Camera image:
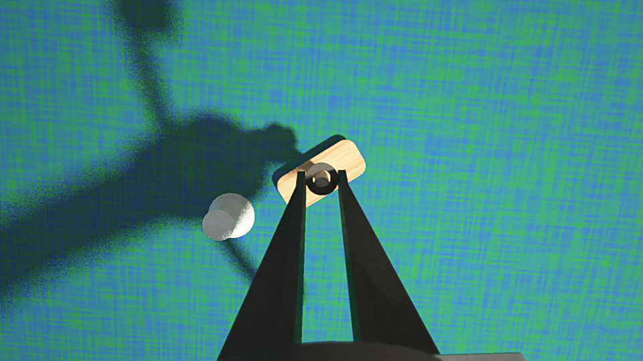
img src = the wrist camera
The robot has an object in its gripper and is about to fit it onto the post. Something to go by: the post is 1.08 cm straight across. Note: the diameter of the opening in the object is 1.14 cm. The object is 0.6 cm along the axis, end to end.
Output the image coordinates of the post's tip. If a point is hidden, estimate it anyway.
(321, 185)
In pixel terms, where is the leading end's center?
(321, 178)
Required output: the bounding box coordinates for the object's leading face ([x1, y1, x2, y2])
[305, 162, 337, 193]
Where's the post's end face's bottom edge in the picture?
(321, 192)
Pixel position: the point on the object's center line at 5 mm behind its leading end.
(322, 179)
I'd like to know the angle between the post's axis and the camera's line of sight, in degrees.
8 deg
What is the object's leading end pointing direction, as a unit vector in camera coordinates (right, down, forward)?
[-0.04, -0.13, 0.99]
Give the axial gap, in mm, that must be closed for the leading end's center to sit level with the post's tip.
Hard to tell when looking along the axis: probably 0 to 7 mm. A side view would settle it.
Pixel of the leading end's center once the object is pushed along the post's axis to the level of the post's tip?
(321, 178)
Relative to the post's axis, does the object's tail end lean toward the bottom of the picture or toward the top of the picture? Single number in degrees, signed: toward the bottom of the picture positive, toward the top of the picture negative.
0
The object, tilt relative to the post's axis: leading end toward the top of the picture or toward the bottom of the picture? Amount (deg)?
0 deg
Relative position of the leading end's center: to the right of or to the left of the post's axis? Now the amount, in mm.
0 mm
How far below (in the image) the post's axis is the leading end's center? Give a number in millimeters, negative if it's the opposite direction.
-5
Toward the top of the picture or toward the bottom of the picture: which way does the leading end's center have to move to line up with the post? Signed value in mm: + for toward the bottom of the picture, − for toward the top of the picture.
5
